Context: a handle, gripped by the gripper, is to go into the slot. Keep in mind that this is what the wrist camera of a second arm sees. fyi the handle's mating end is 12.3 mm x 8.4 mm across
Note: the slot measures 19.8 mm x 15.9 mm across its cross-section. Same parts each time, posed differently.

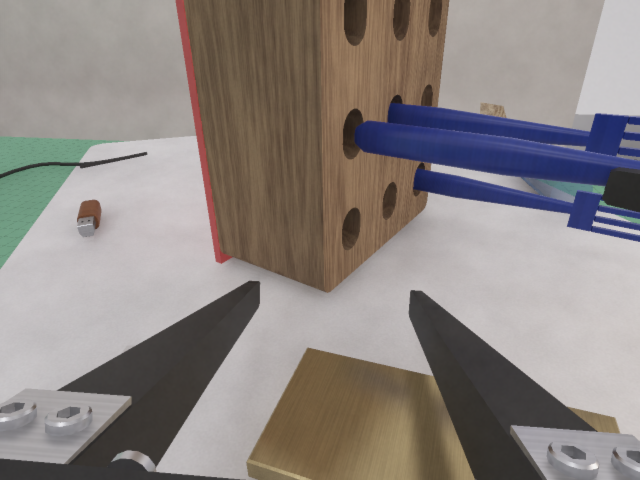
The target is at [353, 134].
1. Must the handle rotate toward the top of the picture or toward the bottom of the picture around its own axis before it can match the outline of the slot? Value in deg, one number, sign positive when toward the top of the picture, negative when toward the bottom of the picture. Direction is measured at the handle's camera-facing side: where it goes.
0
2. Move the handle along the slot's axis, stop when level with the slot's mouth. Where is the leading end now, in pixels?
[353, 134]

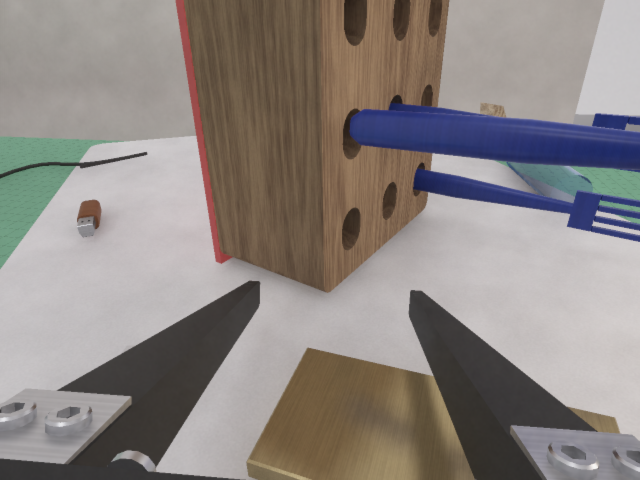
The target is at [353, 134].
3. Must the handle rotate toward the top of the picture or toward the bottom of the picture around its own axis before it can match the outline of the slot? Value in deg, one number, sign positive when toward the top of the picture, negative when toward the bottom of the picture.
-10
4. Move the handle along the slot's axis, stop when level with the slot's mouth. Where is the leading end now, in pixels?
[332, 123]

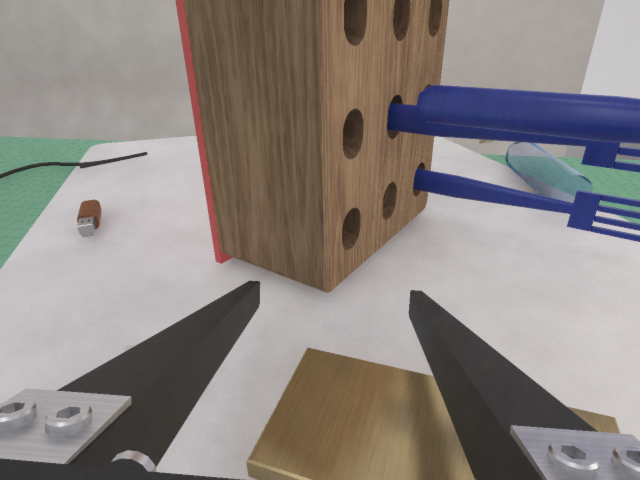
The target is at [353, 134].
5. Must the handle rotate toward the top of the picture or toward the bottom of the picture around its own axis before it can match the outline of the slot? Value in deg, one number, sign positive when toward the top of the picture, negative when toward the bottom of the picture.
-18
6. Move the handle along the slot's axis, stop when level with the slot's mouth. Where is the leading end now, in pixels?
[352, 96]
